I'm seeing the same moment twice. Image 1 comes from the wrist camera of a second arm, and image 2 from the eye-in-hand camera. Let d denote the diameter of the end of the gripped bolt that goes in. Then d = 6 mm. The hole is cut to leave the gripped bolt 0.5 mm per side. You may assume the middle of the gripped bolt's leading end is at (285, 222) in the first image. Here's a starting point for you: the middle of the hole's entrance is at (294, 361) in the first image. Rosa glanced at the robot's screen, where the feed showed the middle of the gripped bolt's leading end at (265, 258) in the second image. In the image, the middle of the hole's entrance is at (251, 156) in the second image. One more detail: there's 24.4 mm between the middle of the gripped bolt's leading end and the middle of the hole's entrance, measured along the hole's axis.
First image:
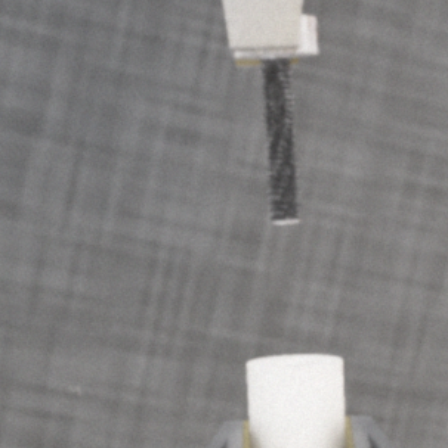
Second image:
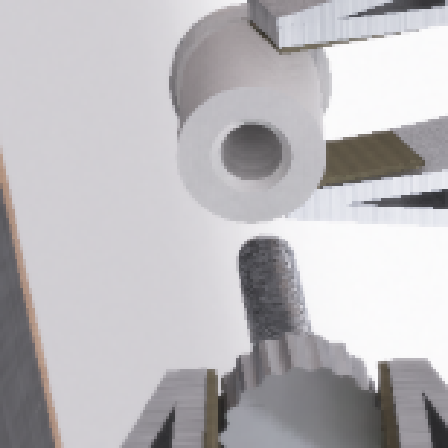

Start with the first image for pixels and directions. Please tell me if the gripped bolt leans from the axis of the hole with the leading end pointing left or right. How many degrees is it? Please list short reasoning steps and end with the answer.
Leading end at (285, 222)
20 mm back along its center line: (278, 103)
If it were straight, that would be at (280, 103)
The difference has a component of 2.6 px left
At about 5.94 px/mm, that's 2.6 / 5.94 = 0.4 mm
Its tail end leans asin(0.4 / 20) = 1° that way, so its leading end points right
Answer: right, 1°
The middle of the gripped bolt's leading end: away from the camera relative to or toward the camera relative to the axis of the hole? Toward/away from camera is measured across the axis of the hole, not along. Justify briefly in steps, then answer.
The first image: leading end at (285, 222), hole at (294, 361)
The second image: leading end at (265, 258), hole at (251, 156)
Let g be the gap along the axis, d the offset away from the first image's camera, and s the offset to the right in the first image
s ≈ -0.6 mm
In the first image it looks 24.0 mm out along the axis: 0.99 g + 0.14 d = 24.0
In the second image it looks 1.3 mm across the axis (right is positive): -1.0 d - 0.04 s = 1.3
Solving: g = 24.4 mm, d = -1.3 mm
Answer: toward
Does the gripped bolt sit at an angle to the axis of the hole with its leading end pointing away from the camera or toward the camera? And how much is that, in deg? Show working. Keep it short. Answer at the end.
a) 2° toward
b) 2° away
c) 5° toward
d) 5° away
Leading end at (285, 222)
20 mm back along its center line: (278, 103)
If it were straight, that would be at (280, 103)
The difference has a component of 1.2 px toward the camera
At about 0.67 px/mm, that's 1.2 / 0.67 = 1.8 mm
Its tail end leans asin(1.8 / 20) = 5° that way, so its leading end points away from the camera
Answer: d
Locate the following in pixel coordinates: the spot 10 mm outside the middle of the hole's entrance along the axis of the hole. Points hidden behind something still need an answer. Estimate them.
(292, 304)
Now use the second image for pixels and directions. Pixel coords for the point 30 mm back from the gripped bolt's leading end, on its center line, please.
(299, 417)
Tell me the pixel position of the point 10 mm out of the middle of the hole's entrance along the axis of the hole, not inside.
(251, 193)
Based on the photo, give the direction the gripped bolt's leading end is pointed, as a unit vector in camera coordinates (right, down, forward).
[-0.14, -0.43, 0.89]
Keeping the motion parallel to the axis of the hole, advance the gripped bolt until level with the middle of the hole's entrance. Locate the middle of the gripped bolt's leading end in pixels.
(263, 160)
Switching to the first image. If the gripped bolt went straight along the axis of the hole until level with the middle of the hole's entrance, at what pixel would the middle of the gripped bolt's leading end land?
(291, 362)
